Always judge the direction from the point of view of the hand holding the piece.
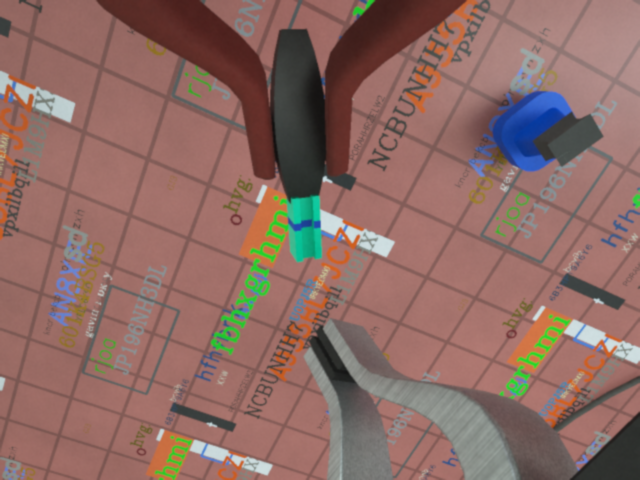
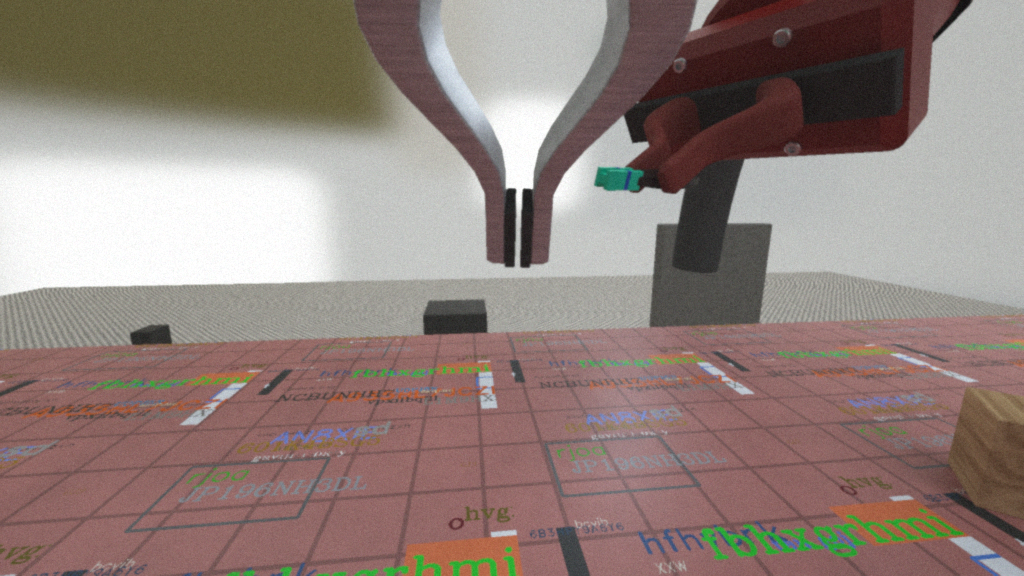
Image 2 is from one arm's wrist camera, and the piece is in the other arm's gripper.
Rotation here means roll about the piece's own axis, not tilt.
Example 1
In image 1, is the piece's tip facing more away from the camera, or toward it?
Away
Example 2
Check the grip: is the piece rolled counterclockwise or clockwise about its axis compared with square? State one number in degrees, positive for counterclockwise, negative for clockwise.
+14
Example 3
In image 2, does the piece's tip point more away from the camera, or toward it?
Toward
